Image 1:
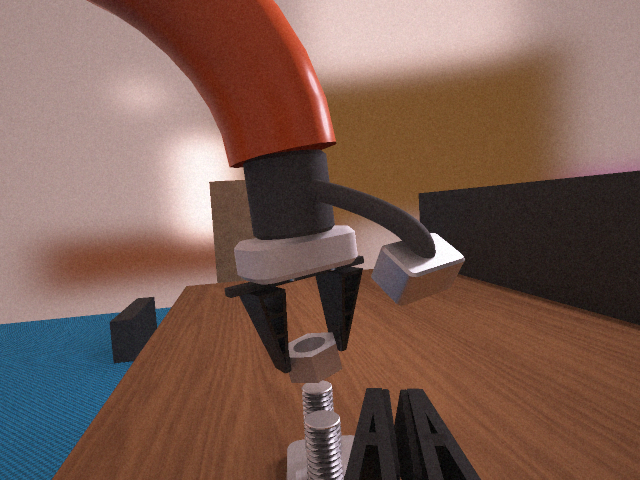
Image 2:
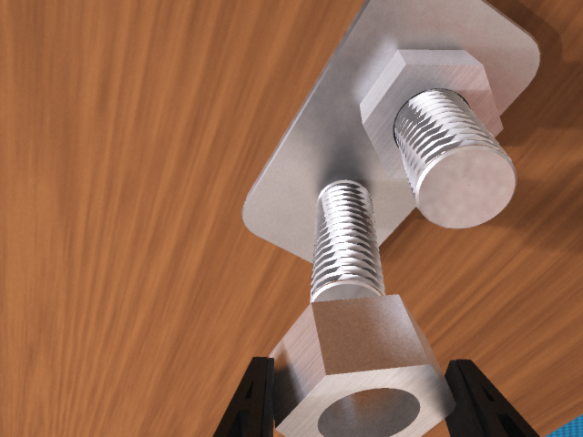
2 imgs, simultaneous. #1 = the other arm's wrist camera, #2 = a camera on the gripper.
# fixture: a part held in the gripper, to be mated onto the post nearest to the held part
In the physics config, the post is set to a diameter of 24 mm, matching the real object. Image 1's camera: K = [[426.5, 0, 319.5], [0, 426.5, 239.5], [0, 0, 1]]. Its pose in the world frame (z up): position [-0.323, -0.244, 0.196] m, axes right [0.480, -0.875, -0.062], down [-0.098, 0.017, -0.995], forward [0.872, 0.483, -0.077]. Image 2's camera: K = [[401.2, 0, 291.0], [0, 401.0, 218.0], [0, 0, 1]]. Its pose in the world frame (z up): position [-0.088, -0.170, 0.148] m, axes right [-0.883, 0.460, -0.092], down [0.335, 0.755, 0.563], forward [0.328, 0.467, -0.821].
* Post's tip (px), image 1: [316, 386]
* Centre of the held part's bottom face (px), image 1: [315, 369]
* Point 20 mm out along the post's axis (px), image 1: [315, 360]
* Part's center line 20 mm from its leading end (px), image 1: [309, 344]
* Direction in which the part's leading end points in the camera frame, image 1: [0.24, 0.96, 0.17]
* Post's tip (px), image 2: [347, 310]
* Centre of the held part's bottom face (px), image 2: [349, 345]
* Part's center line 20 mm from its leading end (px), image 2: [368, 416]
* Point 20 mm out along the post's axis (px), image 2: [349, 367]
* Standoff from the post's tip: 13.3 mm
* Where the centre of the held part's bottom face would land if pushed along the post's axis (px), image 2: [347, 309]
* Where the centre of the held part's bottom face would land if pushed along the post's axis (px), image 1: [317, 386]
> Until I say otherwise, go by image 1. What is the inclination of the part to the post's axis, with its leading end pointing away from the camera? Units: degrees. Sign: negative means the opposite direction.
5.3
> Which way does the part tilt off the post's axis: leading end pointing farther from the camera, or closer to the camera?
Farther
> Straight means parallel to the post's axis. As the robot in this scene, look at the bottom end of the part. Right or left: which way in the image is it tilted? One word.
right
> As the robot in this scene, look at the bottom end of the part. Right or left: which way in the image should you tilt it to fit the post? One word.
left
